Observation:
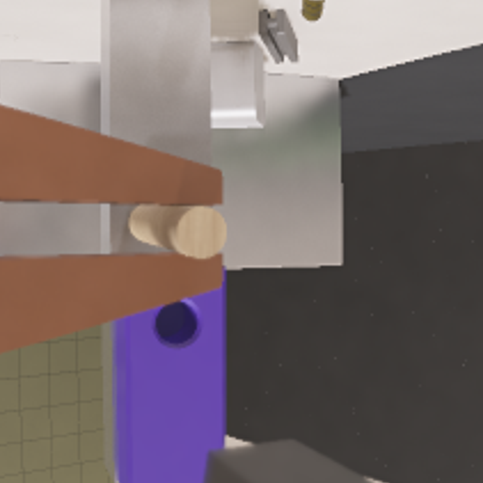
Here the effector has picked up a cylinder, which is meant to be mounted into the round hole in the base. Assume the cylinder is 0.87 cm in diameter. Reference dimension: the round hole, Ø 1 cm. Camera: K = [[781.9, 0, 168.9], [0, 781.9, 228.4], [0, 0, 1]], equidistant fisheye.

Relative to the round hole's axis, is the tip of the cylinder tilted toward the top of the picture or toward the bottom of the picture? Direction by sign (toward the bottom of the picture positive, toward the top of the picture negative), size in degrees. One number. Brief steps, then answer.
Tip at [148, 222]
30 mm back along its center line: [181, 228]
If it were straight, that would be at [180, 221]
The difference has a component of 7.0 px toward the bottom of the picture
At about 5.44 px/mm, that's 7.0 / 5.44 = 1.3 mm
Its tail end leans asin(1.3 / 30) = 2° that way, so its tip points toward the top of the picture
Final answer: -2

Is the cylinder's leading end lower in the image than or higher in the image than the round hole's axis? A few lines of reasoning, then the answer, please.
Tip at [148, 222], round hole at [177, 323]
Gap along the axis ≈ 2.7 mm
Pushed straight in, it lands at [145, 222]
Its miss has a component of 101.1 px toward the top of the picture
Scale that way ≈ 4.41 px/mm
Offset = 101.1 / 4.41 = 22.9 mm
Final answer: higher

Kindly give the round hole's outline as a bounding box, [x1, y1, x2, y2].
[156, 301, 198, 344]

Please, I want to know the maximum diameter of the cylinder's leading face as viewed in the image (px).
39

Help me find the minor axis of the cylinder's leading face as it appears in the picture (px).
38

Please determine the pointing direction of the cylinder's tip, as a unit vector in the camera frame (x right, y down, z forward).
[-0.23, -0.05, 0.97]
